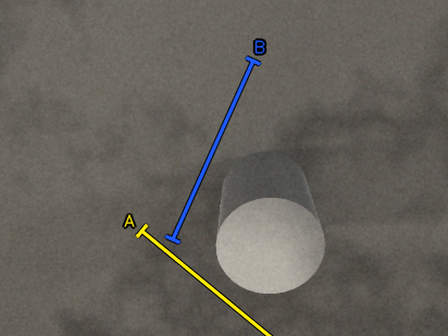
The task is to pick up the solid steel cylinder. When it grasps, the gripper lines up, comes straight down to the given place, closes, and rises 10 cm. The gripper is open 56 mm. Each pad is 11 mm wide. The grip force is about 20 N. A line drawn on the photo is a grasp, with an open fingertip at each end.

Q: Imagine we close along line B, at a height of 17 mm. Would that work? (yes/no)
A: no
